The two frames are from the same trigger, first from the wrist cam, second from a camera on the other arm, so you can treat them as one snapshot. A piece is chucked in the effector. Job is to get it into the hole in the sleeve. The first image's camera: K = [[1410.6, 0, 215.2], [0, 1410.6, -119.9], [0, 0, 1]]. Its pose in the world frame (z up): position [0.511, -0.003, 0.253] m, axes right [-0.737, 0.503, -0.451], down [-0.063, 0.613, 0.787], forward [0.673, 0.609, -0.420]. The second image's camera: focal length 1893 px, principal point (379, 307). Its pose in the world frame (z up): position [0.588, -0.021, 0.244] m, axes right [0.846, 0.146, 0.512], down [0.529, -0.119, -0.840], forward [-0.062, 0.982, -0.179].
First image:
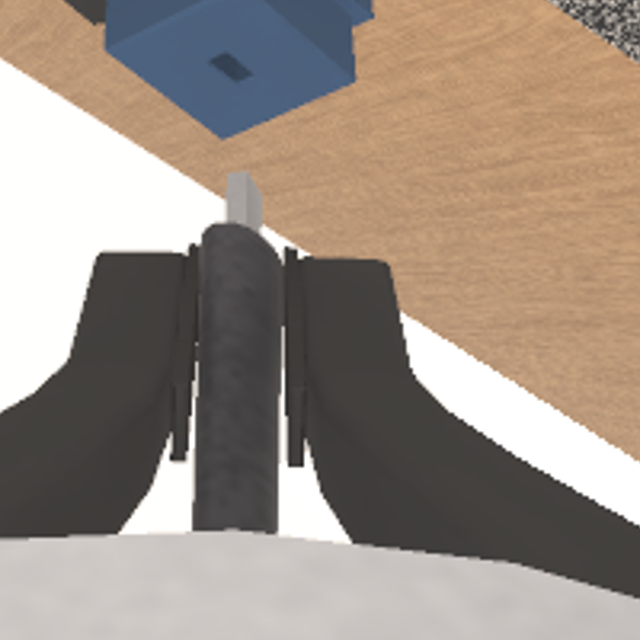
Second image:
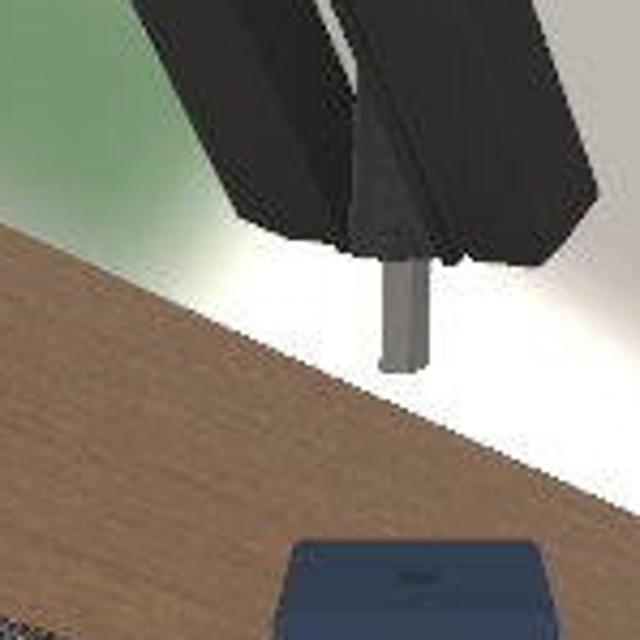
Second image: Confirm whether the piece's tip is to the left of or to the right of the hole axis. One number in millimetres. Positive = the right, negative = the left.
-0.7
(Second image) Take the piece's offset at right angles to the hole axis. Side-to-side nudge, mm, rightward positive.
0.7 mm
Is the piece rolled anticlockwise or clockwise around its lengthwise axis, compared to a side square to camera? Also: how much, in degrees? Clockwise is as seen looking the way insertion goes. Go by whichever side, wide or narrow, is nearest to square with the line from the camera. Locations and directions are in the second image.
Can't tell exactly from this view: probably between 44° clockwise and 14° clockwise. I'd look again from closer, or from another side.
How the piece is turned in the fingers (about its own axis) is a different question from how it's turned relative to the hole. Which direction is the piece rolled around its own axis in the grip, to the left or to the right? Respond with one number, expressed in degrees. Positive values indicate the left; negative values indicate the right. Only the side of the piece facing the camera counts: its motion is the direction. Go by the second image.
-20
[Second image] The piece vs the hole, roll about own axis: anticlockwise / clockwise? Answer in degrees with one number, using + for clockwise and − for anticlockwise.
18
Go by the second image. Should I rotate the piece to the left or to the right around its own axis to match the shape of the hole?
right
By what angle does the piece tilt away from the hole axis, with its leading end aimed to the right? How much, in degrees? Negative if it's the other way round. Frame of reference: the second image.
-2
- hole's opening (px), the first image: (231, 69)
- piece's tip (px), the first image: (244, 184)
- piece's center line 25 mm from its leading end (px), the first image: (236, 499)
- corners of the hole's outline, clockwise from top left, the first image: (208, 62), (226, 53), (254, 76), (236, 84)
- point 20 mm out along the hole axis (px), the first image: (232, 279)
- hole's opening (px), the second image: (416, 574)
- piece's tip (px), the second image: (404, 370)
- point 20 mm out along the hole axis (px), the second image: (417, 216)
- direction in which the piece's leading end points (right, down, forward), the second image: [-0.03, 0.99, 0.14]
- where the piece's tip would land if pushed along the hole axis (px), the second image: (403, 570)
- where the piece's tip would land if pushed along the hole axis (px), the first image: (243, 70)
